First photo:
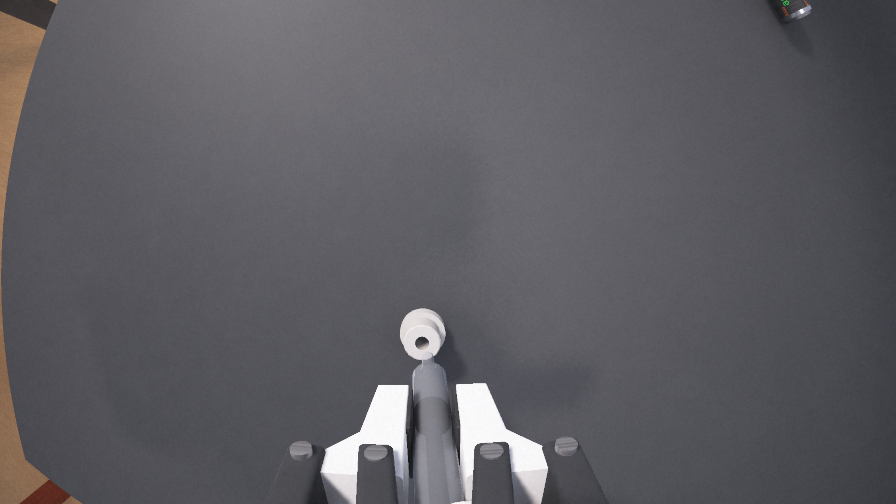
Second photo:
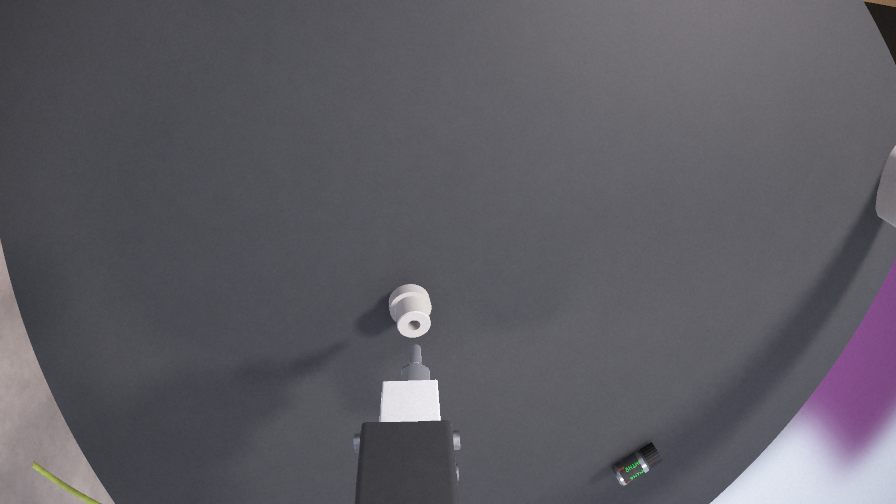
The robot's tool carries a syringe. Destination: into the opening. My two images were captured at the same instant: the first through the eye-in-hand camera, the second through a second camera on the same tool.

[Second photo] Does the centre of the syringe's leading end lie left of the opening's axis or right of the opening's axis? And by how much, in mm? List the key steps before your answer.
Tip at (415, 347), opening at (413, 325)
Gap along the axis ≈ 10.8 mm
Pushed straight in, it lands at (412, 329)
Its miss has a component of 2.5 px left
Scale that way ≈ 2.56 px/mm
Offset = 2.5 / 2.56 = 1.0 mm
Final answer: left, 1.0 mm

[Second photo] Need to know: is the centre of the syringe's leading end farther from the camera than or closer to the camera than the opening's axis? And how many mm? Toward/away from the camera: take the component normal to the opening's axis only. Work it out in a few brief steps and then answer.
The second photo: tip at (415, 347), opening at (413, 325)
The first photo: tip at (427, 356), opening at (422, 343)
Let g be the gap along the axis, d the offset away from the second photo's camera, and s the offset to the right in the second photo
s ≈ -1.0 mm
In the second photo it looks 8.3 mm out along the axis: 0.64 g + 0.77 d = 8.3
In the first photo it looks 2.1 mm across the axis (right is positive): 0.99 d - 0.17 s = 2.1
Solving: g = 10.6 mm, d = 1.9 mm
Final answer: farther, 1.9 mm

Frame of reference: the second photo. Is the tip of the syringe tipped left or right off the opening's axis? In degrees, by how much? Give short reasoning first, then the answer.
Tip at (415, 347)
10 mm back along its center line: (415, 367)
If it were straight, that would be at (419, 366)
The difference has a component of 4.2 px left
At about 2.83 px/mm, that's 4.2 / 2.83 = 1.5 mm
Its tail end leans asin(1.5 / 10) = 9° that way, so its tip points right
Final answer: right, 9 degrees
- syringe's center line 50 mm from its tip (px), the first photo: (436, 462)
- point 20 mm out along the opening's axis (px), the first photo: (421, 364)
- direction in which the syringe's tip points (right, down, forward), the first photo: [-0.08, -0.25, 0.96]
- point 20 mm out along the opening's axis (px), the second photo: (421, 360)
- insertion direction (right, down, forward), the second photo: [-0.19, -0.48, 0.86]
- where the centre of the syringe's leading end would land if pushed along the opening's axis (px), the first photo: (427, 345)

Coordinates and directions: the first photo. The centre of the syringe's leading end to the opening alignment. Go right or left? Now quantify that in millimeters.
left, 2.0 mm

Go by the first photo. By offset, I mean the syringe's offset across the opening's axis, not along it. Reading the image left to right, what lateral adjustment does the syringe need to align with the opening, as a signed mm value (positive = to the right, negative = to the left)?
-2.0 mm
